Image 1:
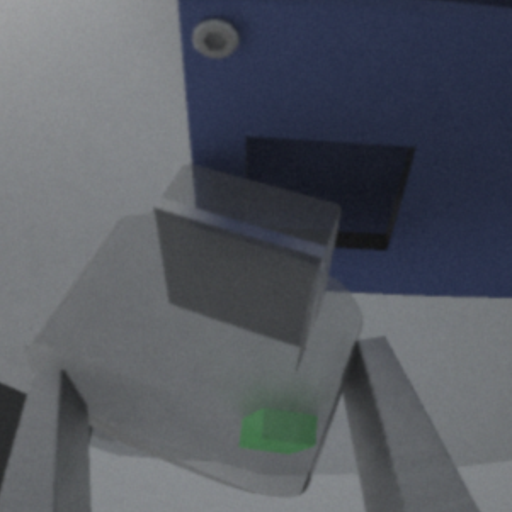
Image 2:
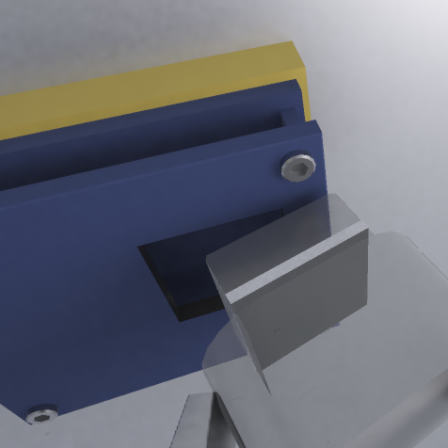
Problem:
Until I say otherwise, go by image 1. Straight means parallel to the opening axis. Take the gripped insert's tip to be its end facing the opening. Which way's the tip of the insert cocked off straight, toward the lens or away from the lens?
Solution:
Away
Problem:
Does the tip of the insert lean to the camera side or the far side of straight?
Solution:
It leans to the far side, by 2°.
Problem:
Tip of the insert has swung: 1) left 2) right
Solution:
2
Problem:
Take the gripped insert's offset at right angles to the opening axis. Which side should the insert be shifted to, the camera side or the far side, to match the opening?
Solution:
The camera side, 4.1 mm.
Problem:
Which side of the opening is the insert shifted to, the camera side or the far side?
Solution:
The far side, 4.1 mm.
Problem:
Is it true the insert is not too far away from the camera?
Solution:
No
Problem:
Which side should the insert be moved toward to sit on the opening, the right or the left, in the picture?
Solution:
right
